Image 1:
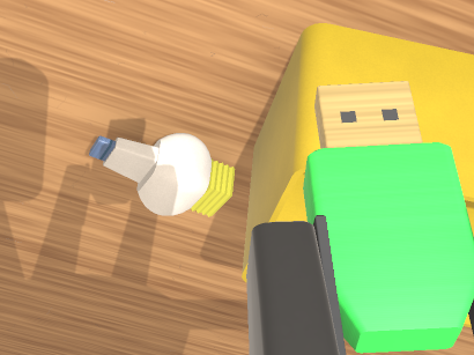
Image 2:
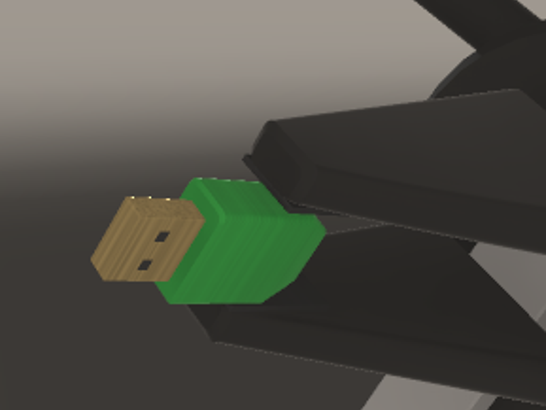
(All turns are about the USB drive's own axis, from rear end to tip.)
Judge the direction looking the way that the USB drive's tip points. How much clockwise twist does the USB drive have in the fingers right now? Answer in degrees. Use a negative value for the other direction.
-2

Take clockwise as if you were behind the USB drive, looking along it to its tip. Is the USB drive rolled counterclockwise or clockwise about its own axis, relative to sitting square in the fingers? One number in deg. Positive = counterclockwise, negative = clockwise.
2

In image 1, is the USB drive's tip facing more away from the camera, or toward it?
away
